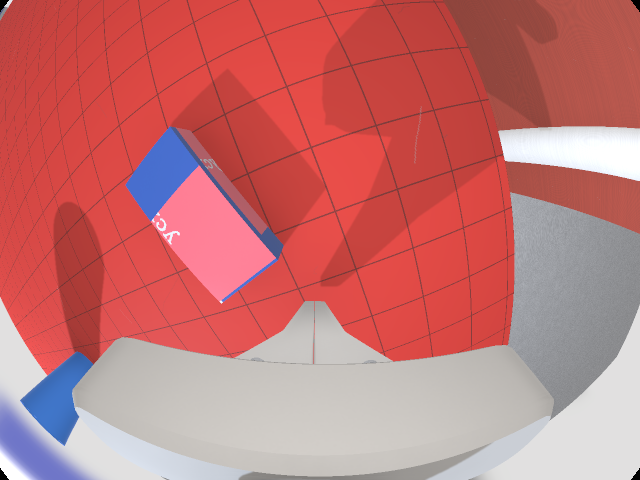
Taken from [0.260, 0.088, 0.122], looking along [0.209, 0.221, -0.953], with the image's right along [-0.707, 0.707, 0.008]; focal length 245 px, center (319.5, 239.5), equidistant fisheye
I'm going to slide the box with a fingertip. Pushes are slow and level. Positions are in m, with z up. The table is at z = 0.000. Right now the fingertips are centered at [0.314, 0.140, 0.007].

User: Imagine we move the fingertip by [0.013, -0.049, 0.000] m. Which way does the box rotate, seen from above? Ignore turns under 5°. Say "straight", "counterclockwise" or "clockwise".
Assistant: clockwise

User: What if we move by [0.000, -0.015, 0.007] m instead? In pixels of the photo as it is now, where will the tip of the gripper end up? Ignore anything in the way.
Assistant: [293, 294]
